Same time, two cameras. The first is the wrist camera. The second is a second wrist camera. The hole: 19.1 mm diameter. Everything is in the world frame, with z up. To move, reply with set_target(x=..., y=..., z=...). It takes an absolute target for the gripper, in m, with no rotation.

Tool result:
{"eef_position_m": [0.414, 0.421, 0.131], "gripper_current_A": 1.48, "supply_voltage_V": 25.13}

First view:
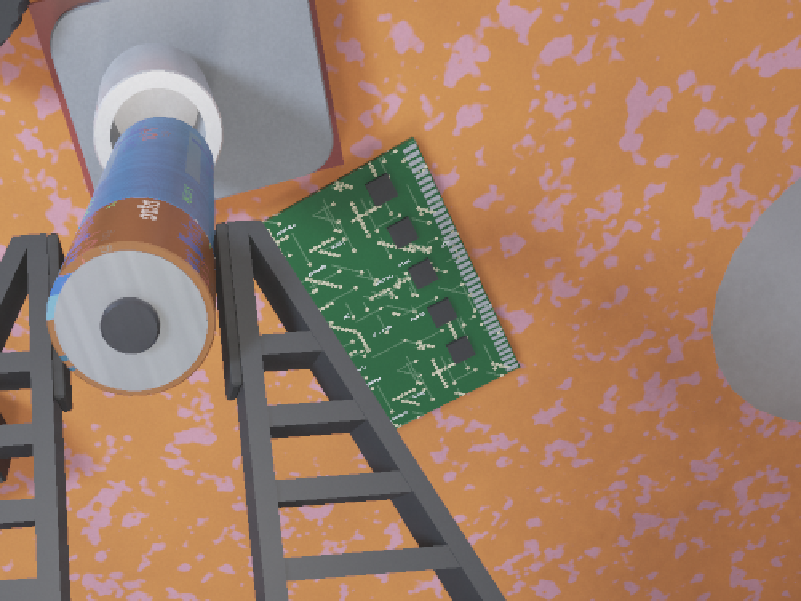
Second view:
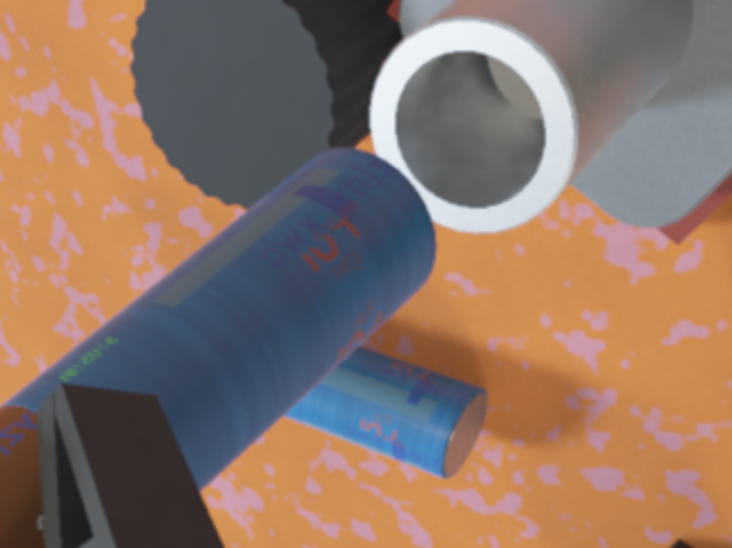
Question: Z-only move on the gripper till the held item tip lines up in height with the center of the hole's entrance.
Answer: set_target(x=0.414, y=0.421, z=0.107)

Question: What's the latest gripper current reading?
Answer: 1.48 A
